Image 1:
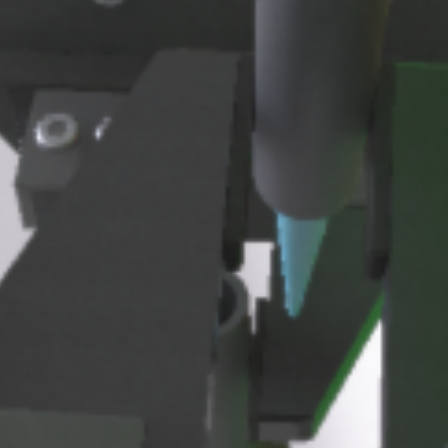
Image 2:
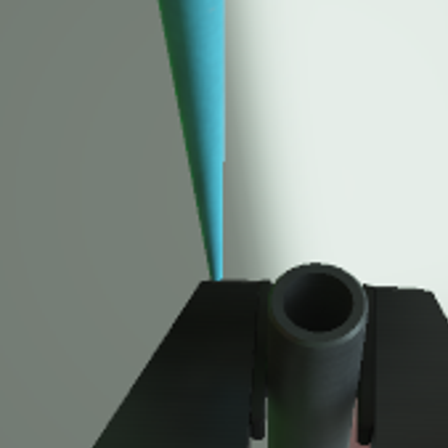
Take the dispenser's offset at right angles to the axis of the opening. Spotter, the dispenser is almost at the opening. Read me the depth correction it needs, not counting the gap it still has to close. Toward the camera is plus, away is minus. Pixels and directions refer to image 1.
-2.5 mm
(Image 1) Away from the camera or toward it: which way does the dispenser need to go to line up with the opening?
away
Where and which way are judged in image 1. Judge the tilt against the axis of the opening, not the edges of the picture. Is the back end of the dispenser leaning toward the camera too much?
Yes
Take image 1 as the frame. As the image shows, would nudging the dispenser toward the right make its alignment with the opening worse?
Yes
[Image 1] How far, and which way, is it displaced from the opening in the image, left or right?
9.6 mm right
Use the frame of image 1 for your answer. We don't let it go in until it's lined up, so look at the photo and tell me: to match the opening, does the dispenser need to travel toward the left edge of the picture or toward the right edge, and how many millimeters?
Toward the left edge, 9.6 mm
